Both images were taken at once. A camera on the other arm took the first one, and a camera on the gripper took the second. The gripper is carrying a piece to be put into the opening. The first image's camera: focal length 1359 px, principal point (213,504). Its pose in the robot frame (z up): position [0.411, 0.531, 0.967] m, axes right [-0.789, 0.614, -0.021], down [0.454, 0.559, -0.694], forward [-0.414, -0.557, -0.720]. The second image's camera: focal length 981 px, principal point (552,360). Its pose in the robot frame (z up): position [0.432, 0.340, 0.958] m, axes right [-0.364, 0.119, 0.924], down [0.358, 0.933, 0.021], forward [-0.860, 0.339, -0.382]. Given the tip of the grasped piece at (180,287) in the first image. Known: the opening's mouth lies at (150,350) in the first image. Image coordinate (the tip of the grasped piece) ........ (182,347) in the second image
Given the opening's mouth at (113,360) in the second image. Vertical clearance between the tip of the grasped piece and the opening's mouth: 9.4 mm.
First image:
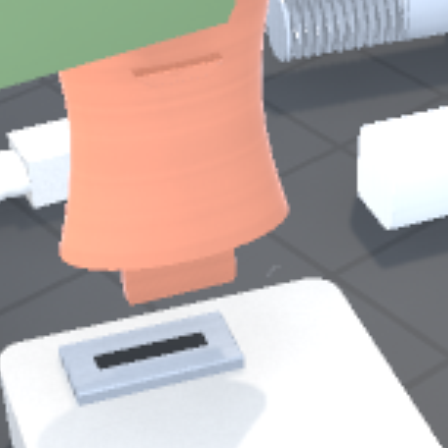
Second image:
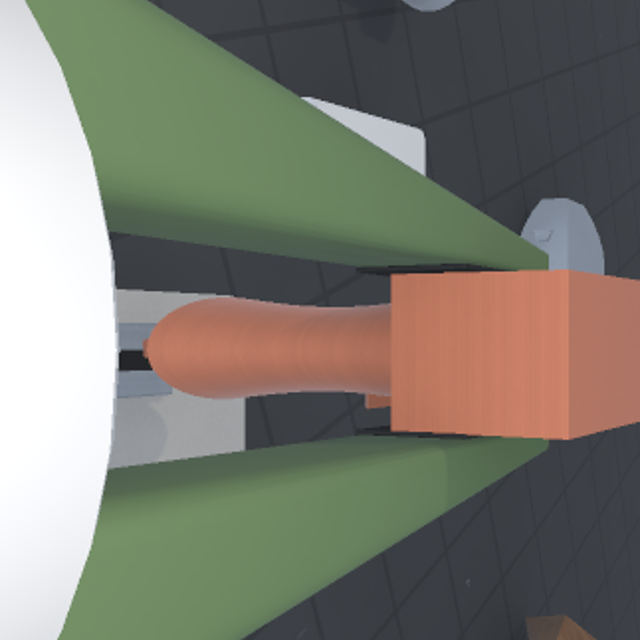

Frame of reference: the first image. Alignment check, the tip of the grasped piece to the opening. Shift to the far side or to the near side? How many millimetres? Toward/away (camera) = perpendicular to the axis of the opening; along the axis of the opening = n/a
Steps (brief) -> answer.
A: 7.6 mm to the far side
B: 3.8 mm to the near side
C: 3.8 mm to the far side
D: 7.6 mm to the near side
The first image: tip at (180,287), opening at (150,350)
The second image: tip at (182,347), opening at (113,360)
Let g be the gap along the axis, d the offset away from the first image's camera, and s the offset to the right in the first image
s ≈ 5.3 mm
In the first image it looks 9.6 mm out along the axis: 0.77 g + 0.64 d - 0.01 s = 9.6
In the second image it looks -2.6 mm across the axis (down is positive): -0.98 d + 0.21 s = -2.6
Solving: g = 9.4 mm, d = 3.8 mm
Answer: B
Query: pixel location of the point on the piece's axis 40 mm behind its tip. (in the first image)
(162,54)
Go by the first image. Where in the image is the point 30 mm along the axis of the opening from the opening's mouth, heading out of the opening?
(139,191)
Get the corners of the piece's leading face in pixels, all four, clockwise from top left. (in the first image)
(126,294), (227,270), (233,280), (131,305)
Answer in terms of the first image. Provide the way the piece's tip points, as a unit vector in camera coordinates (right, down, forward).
[0.04, 0.69, 0.72]
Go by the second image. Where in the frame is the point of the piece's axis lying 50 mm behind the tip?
(433,350)
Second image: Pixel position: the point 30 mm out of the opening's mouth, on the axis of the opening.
(255,364)
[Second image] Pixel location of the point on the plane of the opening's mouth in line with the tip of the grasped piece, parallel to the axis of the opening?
(140,346)
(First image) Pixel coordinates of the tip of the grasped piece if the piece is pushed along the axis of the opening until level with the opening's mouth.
(182,333)
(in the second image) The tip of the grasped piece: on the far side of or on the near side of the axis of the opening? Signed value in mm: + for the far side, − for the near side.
6.0
